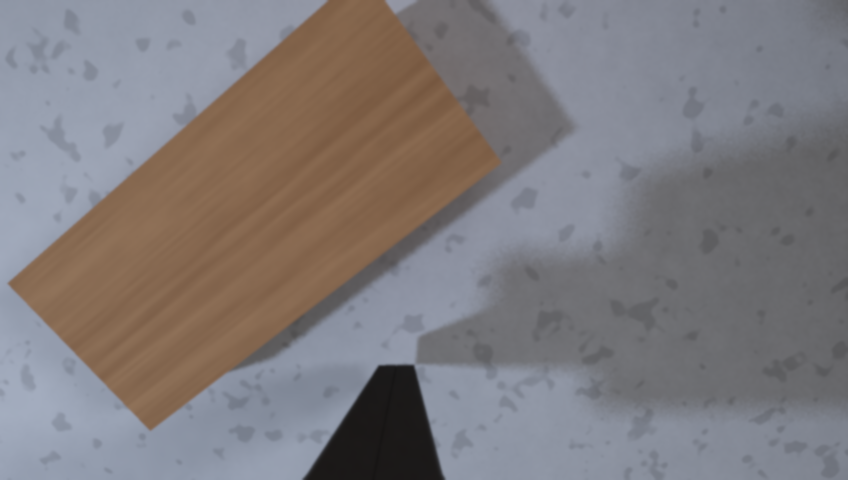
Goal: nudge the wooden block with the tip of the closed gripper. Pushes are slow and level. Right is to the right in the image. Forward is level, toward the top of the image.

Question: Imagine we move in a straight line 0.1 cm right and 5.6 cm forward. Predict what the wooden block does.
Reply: It slides, and turns counterclockwise by about 20° (seen from above).

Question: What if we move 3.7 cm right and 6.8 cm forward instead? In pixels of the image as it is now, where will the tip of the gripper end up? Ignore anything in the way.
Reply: (540, 128)
